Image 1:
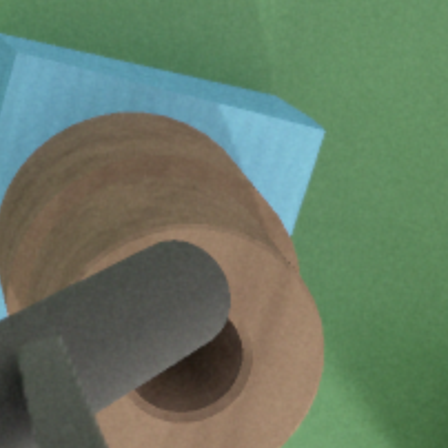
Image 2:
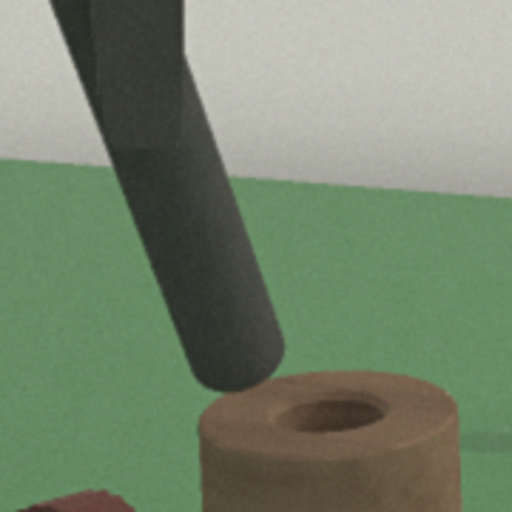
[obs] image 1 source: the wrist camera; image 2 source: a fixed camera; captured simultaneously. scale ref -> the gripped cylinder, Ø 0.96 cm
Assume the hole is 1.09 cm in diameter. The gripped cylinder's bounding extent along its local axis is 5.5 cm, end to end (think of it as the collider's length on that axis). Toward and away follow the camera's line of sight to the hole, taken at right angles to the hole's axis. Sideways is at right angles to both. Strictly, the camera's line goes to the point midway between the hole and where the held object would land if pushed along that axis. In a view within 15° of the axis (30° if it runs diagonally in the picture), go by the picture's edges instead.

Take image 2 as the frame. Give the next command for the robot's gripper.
Tilt the gripped cylinder's rear end 11° right and 32° to the far side, pivoting on its tip. Shift the gripped cylinder 8.7 mm right. Then guide it straight in.
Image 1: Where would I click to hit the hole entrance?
(184, 359)
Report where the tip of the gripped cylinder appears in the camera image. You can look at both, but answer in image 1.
(178, 294)
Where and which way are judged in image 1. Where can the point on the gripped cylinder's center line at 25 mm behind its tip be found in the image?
(42, 371)
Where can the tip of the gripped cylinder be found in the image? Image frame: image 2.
(237, 353)
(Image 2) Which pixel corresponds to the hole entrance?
(328, 411)
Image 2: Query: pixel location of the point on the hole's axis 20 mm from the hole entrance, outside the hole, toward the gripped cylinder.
(319, 215)
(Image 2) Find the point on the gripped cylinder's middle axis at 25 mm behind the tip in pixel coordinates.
(176, 186)
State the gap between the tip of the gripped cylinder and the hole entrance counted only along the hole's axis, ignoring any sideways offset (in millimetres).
6.4 mm
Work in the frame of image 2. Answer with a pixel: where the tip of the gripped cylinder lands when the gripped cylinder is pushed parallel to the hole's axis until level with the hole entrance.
(240, 415)
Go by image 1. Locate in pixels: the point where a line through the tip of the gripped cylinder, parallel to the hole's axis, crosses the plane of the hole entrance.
(166, 271)
